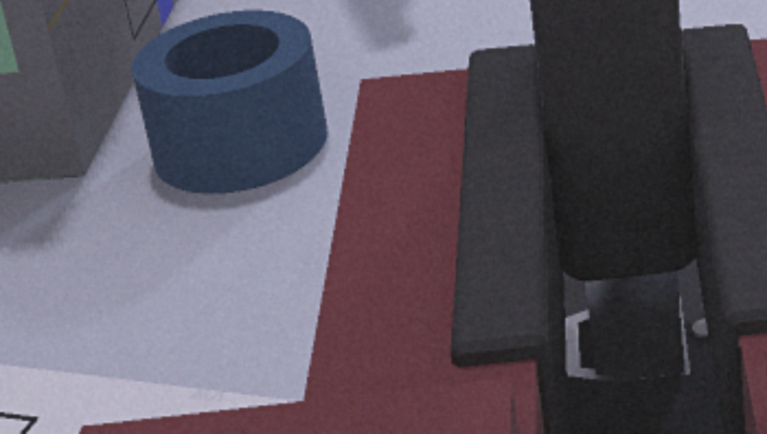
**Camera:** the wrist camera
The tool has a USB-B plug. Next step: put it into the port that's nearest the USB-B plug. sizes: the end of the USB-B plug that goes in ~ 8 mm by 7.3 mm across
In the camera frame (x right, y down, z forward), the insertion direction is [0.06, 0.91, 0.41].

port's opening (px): [625, 339]
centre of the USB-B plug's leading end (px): [637, 349]
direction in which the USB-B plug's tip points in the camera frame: [0.06, 0.91, 0.41]
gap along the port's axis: 0 mm
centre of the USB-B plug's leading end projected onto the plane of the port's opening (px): [638, 351]
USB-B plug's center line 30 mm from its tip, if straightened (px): [606, 32]
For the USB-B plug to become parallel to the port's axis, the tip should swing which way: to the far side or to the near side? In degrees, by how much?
0°
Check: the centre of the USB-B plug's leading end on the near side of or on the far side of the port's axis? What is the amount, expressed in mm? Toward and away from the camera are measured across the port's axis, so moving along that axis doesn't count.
near side, 2 mm
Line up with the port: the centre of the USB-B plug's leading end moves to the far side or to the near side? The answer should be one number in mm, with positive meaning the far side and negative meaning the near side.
2
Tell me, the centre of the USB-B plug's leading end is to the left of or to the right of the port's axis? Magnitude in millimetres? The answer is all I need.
right, 1 mm
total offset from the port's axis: 2 mm
